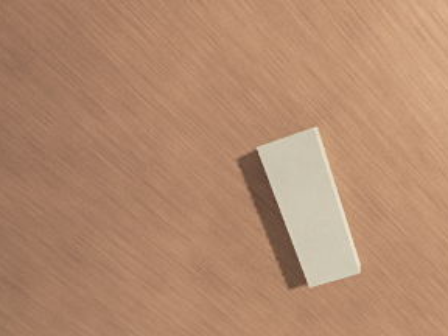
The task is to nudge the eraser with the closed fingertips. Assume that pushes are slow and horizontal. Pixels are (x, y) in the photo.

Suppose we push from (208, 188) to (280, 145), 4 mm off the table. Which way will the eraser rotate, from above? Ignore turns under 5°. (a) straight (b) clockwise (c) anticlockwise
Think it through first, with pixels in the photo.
In the photo, it goes mostly right.
The center of mass is at (313, 211).
The push's line passes above the center of mass.
Pushing right, above the center of mass, turns it clockwise.
Answer: b
